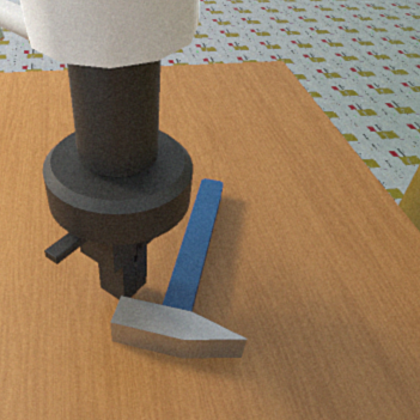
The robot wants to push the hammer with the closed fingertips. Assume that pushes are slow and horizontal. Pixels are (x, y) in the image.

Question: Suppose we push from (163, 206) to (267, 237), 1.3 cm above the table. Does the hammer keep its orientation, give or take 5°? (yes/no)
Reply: no
